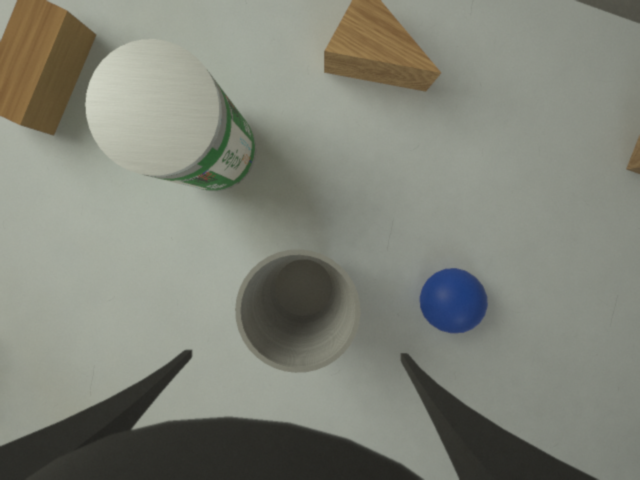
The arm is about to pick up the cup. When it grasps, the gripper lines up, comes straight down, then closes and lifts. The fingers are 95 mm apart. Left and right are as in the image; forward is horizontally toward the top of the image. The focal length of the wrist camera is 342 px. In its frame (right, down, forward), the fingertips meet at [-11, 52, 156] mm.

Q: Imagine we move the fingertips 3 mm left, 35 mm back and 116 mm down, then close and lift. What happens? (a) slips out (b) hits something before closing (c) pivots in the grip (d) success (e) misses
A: a

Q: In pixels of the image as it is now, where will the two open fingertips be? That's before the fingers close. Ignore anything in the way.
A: [244, 339] and [362, 341]

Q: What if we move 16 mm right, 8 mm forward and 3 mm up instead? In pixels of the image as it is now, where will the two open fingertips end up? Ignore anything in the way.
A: [225, 337] and [437, 340]

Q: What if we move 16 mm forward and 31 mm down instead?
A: [213, 302] and [387, 305]
